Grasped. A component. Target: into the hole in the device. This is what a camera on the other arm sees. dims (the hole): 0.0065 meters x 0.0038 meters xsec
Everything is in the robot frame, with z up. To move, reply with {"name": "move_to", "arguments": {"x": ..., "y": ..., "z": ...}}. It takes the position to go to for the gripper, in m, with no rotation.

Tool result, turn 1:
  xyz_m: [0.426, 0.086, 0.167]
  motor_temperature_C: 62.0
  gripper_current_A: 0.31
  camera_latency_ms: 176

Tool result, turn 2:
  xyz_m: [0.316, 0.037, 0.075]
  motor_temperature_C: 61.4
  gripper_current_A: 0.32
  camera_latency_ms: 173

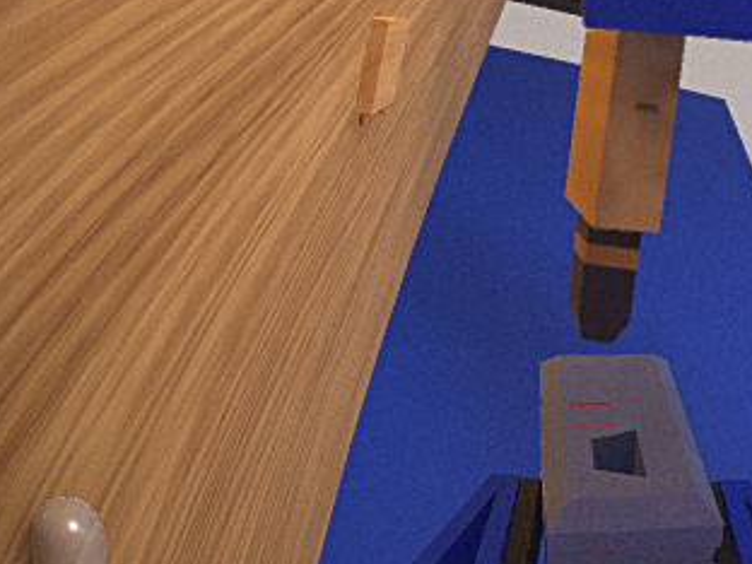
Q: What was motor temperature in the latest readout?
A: 61.4 C
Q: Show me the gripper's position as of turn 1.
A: [0.426, 0.086, 0.167]
